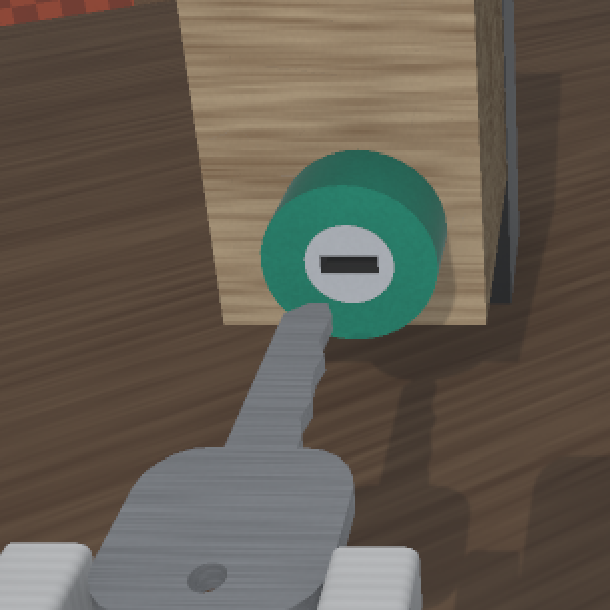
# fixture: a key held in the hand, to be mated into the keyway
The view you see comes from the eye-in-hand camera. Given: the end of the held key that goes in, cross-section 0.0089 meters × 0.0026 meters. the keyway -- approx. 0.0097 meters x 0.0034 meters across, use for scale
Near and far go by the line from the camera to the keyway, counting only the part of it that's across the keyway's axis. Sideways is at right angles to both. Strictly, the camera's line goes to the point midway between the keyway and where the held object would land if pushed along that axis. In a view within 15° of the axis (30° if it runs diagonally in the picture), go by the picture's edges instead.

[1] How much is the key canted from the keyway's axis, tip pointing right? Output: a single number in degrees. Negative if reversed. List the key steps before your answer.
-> Tip at (319, 310)
50 mm back along its center line: (216, 572)
If it were straight, that would be at (216, 572)
The difference has a component of 0.0 px left
At about 9.6 px/mm, that's 0.0 / 9.6 = 0.0 mm
Its rear end leans asin(0.0 / 50) = 0° that way
So: 0
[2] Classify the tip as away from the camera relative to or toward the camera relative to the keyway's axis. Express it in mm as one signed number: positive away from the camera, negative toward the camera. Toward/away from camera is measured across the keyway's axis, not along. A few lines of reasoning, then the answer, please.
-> Tip at (319, 310), keyway at (349, 264)
Gap along the axis ≈ 20.2 mm
Pushed straight in, it lands at (346, 242)
Its miss has a component of 19.9 px toward the camera
Scale that way ≈ 5.24 px/mm
Offset = 19.9 / 5.24 = 3.8 mm
So: -3.8
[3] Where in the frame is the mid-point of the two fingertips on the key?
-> (217, 575)
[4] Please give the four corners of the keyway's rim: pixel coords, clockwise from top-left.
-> (319, 255), (377, 255), (379, 273), (321, 273)
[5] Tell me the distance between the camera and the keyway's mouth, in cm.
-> 18.9 cm
